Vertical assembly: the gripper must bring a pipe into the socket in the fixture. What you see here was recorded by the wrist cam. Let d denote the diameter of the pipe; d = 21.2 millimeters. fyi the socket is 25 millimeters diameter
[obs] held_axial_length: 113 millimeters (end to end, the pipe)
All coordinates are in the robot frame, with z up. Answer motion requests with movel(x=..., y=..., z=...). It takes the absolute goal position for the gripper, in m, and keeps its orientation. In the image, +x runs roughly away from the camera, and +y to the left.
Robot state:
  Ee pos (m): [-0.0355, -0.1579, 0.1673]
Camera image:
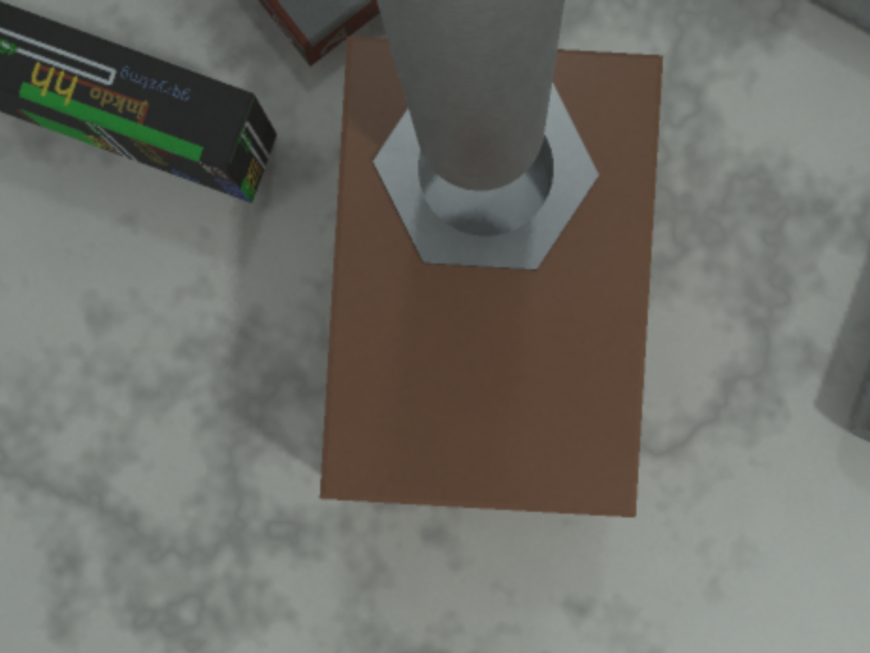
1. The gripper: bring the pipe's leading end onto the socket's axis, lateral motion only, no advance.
movel(x=-0.0372, y=-0.1593, z=0.1673)

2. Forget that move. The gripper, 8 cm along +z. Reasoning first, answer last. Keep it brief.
Now at [-0.0355, -0.1579, 0.1673]
Move by [0.0000, 0.0000, 0.0800]
x: -0.0355 + 0.0000 = -0.0355
y: -0.1579 + 0.0000 = -0.1579
z: 0.1673 + 0.0800 = 0.2473
=> movel(x=-0.0355, y=-0.1579, z=0.2473)
